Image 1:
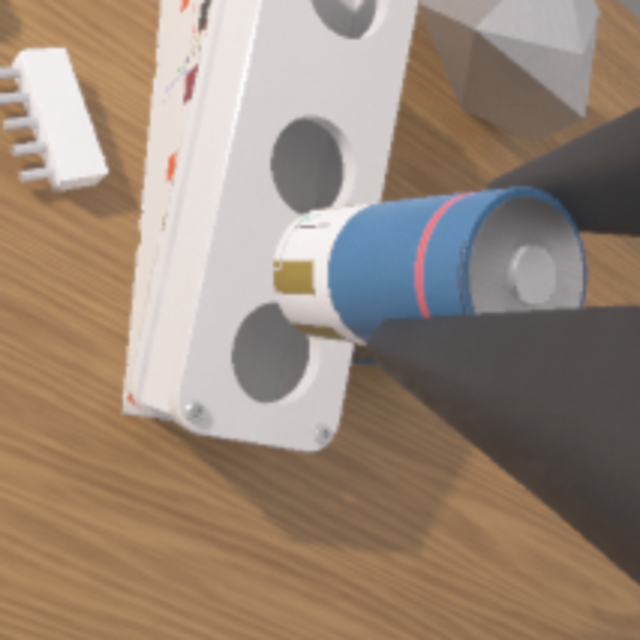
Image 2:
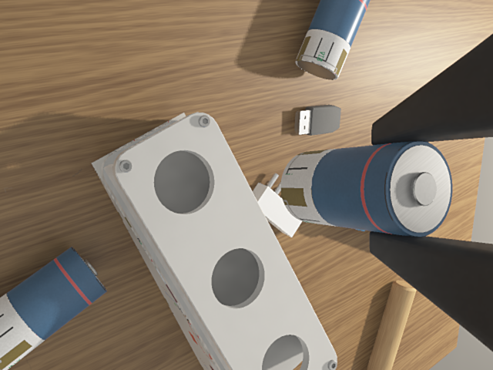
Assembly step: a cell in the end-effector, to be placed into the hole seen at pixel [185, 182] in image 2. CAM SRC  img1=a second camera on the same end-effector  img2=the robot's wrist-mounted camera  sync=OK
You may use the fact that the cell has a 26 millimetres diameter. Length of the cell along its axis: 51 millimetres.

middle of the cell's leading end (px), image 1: (326,273)
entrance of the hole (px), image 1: (277,353)
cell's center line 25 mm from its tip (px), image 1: (412,274)
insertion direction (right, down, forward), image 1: [-0.45, 0.00, 0.89]
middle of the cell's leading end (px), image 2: (309,186)
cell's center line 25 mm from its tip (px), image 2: (357,187)
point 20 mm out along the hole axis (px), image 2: (203,182)
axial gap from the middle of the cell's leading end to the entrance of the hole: 50.3 mm
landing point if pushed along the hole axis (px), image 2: (244,185)
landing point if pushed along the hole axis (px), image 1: (210,272)
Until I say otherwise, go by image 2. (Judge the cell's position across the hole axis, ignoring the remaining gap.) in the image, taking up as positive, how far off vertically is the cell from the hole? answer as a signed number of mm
-1.1 mm
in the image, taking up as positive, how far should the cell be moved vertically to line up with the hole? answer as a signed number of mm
+1.1 mm
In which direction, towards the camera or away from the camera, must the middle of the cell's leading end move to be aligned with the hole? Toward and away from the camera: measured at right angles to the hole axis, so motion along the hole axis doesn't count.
towards
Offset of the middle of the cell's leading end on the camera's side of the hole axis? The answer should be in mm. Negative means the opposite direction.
-29.5
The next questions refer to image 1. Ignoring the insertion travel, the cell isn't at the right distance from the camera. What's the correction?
Move it farther from the camera.
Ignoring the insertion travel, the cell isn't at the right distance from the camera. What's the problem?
It's too close to the camera.
